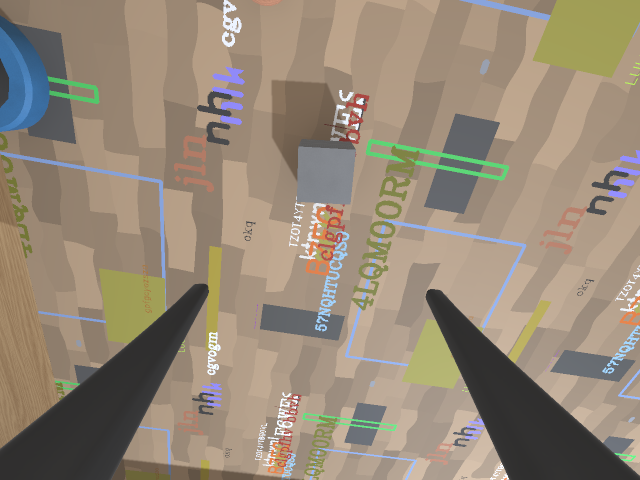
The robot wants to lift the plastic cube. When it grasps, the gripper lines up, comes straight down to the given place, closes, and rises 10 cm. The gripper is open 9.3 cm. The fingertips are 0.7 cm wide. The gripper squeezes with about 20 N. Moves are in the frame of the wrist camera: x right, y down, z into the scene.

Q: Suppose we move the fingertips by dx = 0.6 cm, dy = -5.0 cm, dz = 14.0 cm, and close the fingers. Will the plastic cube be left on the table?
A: Yes.

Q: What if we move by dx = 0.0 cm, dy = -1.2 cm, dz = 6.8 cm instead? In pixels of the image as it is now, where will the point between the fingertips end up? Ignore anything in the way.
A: (318, 256)

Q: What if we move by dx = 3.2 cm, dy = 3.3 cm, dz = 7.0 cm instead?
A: (368, 324)

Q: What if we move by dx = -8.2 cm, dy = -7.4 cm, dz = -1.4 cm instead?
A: (104, 105)

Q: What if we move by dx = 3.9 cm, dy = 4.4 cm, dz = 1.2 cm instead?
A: (402, 381)
